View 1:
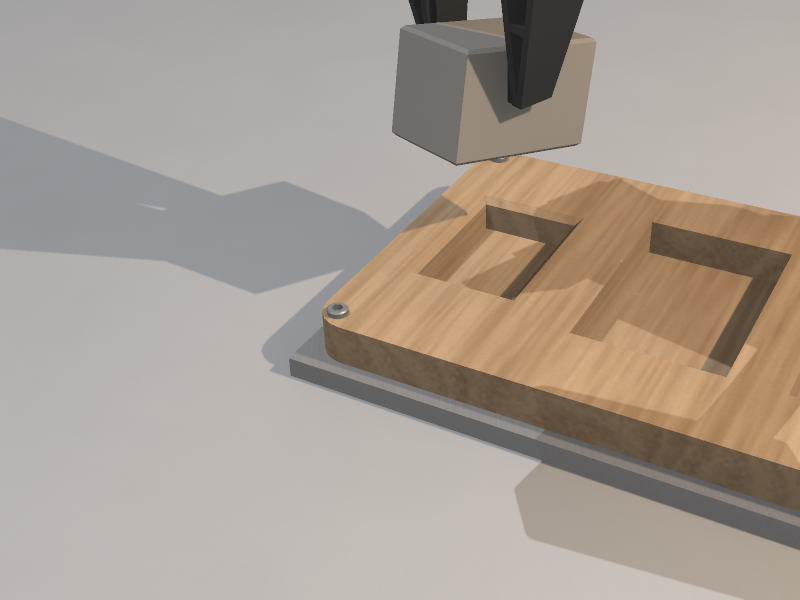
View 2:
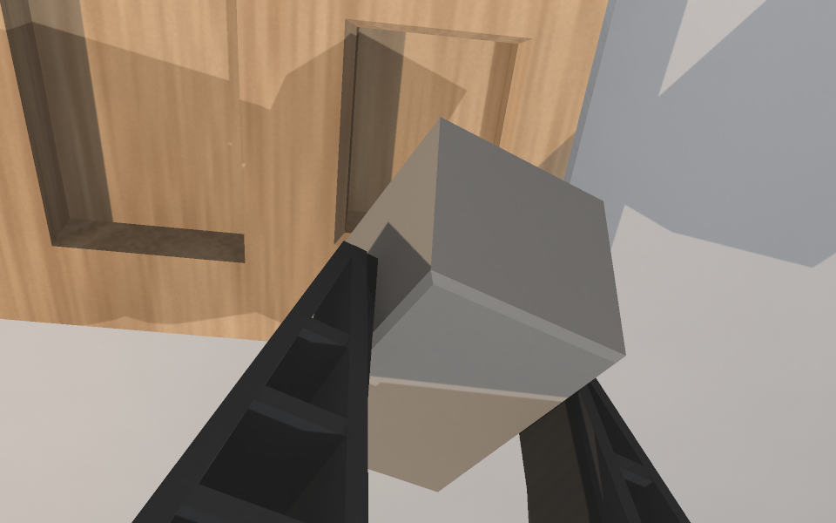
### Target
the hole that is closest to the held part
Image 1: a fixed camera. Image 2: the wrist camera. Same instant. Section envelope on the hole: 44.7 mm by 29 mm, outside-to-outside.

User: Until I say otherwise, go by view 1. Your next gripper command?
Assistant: Swing the held part's tail end 6° to the left and 9° nearer to the camera, pivoting on its leading end. Twist it 25° anticlockwise, as seen from its tail end. Shift the held part 3.4 mm to the right. Then guide it straight in.
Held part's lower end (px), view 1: [486, 140]
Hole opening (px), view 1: [497, 243]
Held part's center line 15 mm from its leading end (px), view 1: [493, 86]
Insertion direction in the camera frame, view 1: [0.03, 0.83, 0.56]
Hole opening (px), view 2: [424, 150]
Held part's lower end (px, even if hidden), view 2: [443, 245]
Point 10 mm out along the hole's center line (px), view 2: [424, 177]
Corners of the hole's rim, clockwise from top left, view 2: [356, 31], [519, 48], [481, 250], [343, 238]
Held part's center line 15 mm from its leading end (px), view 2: [440, 319]
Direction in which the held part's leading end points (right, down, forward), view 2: [0.06, -0.73, 0.68]
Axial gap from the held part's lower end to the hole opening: 32.7 mm
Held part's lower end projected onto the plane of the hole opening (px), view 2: [441, 145]
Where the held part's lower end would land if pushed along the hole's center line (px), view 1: [485, 243]
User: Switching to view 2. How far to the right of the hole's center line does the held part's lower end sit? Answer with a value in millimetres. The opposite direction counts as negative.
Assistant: 3.3
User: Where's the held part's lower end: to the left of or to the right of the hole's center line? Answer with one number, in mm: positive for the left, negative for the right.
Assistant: -3.3
